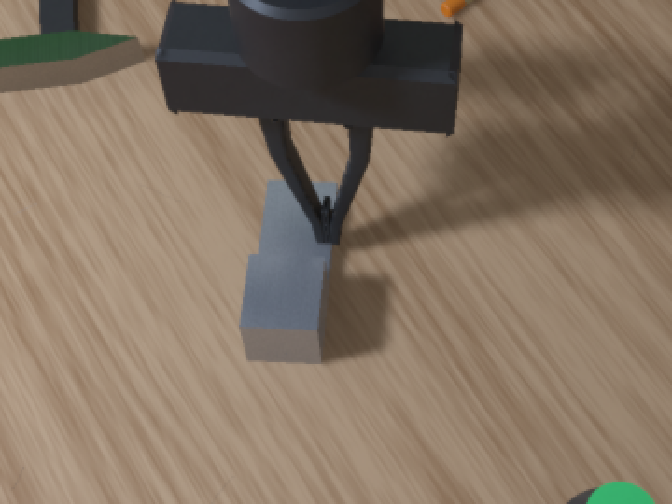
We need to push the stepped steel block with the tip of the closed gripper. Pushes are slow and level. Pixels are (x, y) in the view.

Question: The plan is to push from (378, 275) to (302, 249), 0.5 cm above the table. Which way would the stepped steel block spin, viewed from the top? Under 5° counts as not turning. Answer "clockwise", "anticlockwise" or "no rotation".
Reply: anticlockwise
